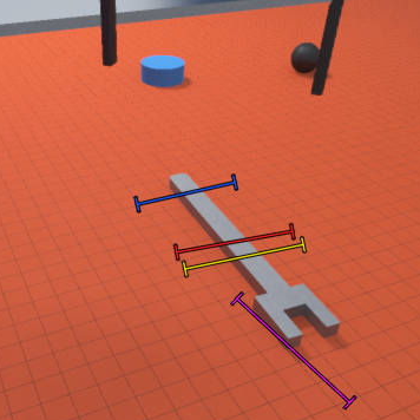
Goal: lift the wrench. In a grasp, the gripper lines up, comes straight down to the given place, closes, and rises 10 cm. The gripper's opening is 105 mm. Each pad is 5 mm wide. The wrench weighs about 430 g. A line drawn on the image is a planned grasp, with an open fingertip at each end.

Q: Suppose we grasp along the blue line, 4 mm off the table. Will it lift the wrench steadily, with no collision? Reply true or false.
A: false
